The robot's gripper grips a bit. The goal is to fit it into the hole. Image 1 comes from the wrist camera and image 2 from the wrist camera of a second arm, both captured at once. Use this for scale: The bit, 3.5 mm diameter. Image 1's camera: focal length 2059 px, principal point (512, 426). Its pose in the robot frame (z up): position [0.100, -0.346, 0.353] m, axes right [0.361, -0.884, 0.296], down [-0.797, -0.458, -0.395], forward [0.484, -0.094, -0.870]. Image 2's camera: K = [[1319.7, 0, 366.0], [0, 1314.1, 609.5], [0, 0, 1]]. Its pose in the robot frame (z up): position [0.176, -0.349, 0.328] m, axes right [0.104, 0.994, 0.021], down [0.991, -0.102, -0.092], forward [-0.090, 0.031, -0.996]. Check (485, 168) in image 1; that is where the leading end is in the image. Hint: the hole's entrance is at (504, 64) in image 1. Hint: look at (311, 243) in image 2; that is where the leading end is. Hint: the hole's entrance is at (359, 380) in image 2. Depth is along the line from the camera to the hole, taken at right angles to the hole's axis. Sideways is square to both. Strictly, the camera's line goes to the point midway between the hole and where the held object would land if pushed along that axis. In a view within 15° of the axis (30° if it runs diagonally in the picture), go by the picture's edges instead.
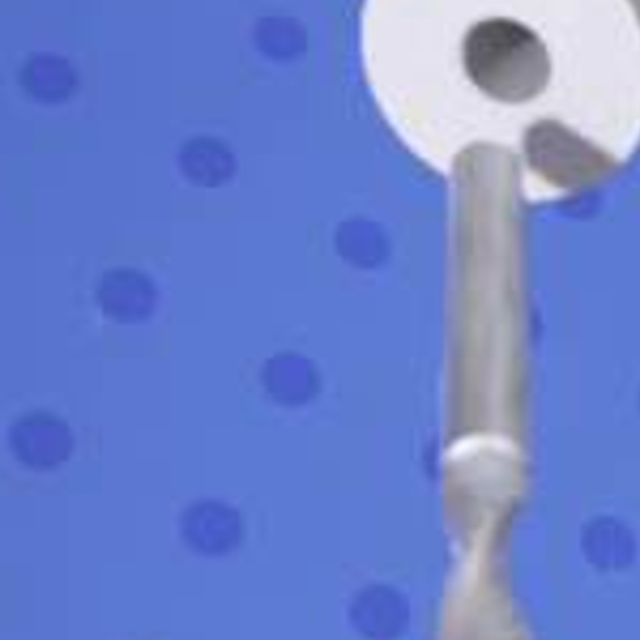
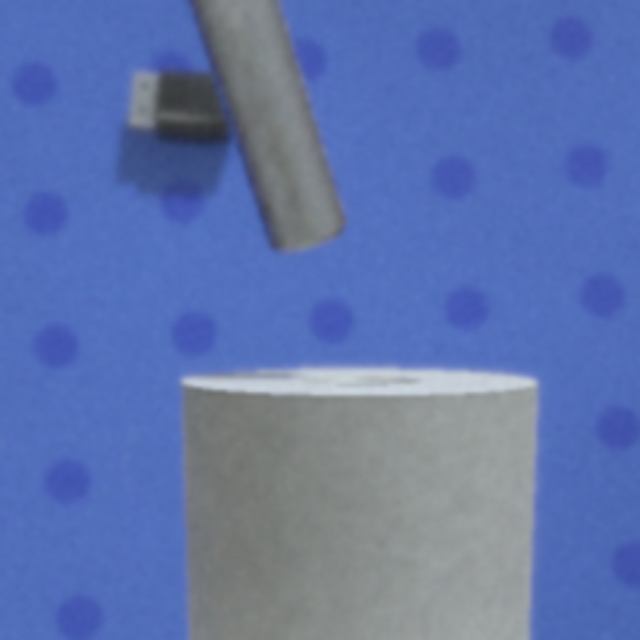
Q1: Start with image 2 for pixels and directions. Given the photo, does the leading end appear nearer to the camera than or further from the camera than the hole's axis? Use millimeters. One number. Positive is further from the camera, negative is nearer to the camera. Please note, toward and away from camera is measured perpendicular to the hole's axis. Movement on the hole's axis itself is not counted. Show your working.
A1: Image 2: leading end at (311, 243), hole at (359, 380)
Image 1: leading end at (485, 168), hole at (504, 64)
Let g be the gap along the axis, d the offset away from image 2's camera, and s the offset to the right in image 2
s ≈ -2.0 mm
In image 2 it looks 5.6 mm out along the axis: 1.0 g + 0.07 d = 5.6
In image 1 it looks 4.3 mm out along the axis: 0.55 g + 0.83 d + 0.08 s = 4.3
Solving: g = 5.5 mm, d = 1.7 mm
So: 1.7

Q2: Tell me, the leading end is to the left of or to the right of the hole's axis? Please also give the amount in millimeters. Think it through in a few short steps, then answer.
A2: Leading end at (311, 243), hole at (359, 380)
Gap along the axis ≈ 5.5 mm
Pushed straight in, it lands at (311, 377)
Its miss has a component of 47.8 px to the left
Scale that way ≈ 23.65 px/mm
Offset = 47.8 / 23.65 = 2.0 mm
So: left, 2.0 mm

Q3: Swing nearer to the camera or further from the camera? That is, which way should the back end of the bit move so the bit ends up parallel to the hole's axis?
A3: further

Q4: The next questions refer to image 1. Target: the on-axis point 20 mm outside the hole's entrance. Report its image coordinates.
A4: (342, 282)

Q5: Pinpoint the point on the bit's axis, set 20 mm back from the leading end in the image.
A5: (485, 434)

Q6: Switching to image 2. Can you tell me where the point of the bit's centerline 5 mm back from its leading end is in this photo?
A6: (272, 122)

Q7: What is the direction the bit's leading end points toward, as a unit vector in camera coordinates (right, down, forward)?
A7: [0.30, 0.88, 0.37]

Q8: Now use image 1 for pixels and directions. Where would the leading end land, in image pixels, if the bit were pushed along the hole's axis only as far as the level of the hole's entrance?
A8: (524, 113)
